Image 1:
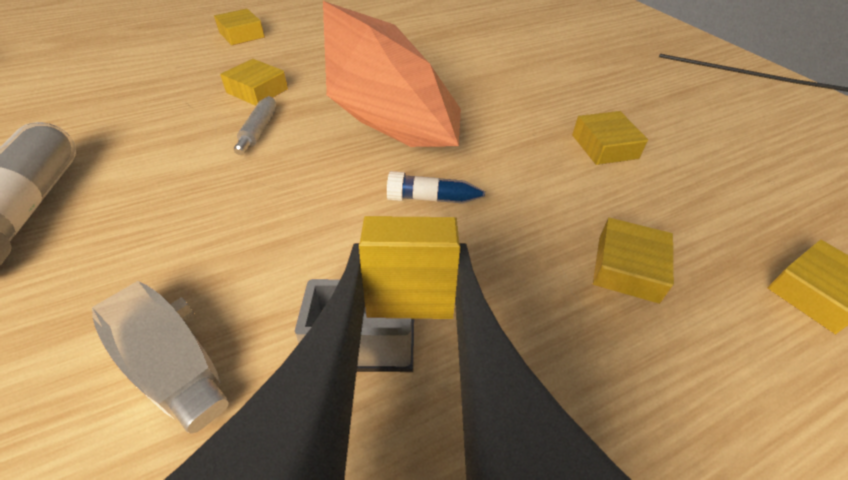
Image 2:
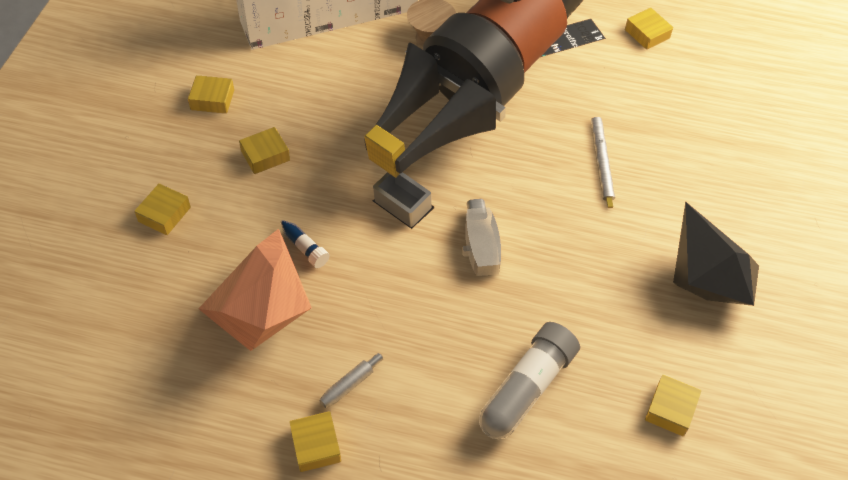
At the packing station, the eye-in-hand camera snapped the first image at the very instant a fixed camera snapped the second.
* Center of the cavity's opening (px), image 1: [356, 305]
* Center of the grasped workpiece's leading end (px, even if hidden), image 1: [410, 304]
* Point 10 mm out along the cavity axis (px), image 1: [353, 284]
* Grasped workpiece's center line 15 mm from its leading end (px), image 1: [410, 267]
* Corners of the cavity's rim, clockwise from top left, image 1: [314, 285], [403, 286], [401, 327], [304, 326]
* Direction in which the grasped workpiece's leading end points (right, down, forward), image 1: [-0.02, 0.77, 0.64]
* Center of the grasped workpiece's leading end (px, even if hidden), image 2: [388, 163]
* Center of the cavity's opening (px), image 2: [401, 189]
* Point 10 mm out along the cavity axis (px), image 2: [401, 181]
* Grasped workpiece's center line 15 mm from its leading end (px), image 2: [385, 150]
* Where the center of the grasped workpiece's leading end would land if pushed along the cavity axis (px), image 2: [388, 170]
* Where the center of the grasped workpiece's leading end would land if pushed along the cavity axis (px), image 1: [410, 322]
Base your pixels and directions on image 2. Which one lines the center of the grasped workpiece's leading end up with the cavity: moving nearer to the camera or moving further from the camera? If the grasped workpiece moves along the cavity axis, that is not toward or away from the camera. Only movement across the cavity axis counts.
Nearer
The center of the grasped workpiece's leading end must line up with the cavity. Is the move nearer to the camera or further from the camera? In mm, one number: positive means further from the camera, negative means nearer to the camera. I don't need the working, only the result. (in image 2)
-16.8
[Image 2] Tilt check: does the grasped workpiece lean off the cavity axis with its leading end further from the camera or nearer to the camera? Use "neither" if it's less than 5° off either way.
neither
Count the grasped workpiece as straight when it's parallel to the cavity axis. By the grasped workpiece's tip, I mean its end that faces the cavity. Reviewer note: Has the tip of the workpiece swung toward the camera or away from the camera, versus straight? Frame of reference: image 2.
The tip has swung 2° away from the camera.
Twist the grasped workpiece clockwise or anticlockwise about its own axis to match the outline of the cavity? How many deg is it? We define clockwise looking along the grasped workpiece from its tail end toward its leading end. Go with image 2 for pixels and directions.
0°
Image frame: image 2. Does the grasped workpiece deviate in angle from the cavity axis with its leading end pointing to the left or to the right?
Right
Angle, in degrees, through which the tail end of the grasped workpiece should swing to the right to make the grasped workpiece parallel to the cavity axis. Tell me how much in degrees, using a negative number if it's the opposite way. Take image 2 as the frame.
+2
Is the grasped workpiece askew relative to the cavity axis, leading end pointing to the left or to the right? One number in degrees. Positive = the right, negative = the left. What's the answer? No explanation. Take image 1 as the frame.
0
